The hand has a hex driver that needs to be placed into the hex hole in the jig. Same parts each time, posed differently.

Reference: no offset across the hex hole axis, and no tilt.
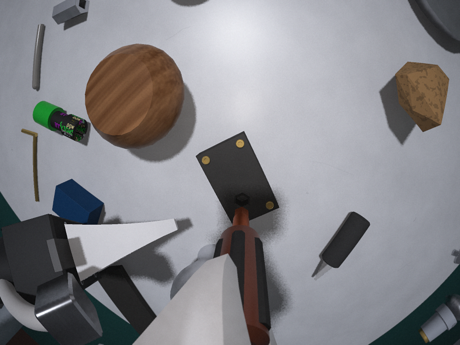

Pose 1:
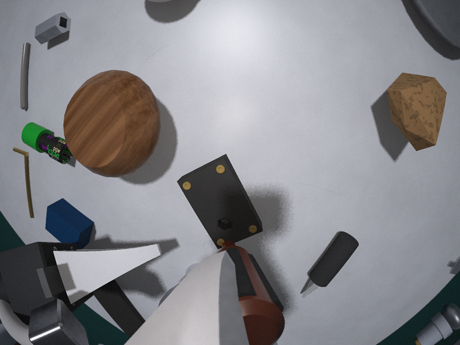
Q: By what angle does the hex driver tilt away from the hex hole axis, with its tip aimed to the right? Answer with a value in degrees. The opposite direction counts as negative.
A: -5

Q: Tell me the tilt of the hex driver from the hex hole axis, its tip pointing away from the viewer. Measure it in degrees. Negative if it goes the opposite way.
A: 19

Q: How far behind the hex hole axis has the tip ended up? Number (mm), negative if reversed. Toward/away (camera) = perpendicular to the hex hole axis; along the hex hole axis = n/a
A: 6.3

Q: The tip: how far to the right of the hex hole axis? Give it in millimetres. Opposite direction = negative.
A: 4.6

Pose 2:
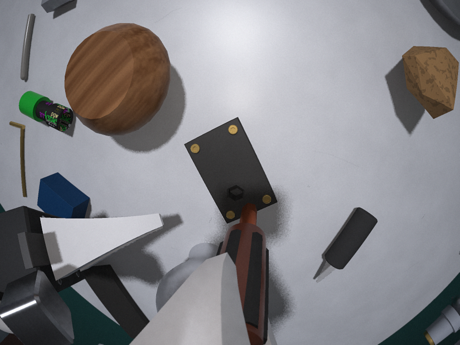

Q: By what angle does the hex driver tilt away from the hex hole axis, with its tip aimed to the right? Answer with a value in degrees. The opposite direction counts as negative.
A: 4

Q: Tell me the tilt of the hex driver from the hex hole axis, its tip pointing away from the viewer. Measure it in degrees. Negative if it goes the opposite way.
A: -3

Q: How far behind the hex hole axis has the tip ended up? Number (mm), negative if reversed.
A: 7.0

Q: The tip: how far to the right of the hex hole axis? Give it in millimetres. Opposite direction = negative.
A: 9.1
